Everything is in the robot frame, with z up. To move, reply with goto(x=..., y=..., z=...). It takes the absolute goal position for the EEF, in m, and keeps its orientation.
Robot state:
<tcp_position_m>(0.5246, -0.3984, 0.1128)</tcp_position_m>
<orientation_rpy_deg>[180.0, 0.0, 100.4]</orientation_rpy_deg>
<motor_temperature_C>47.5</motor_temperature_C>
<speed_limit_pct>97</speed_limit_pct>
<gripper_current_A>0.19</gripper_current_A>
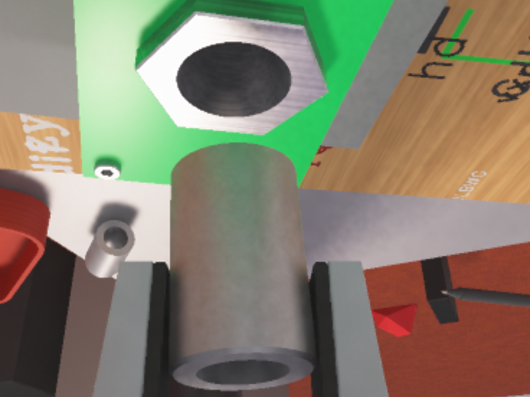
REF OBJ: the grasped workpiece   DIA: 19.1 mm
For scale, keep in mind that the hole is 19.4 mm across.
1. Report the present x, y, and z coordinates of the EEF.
(0.5246, -0.3984, 0.1128)

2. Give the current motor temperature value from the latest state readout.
47.5 C
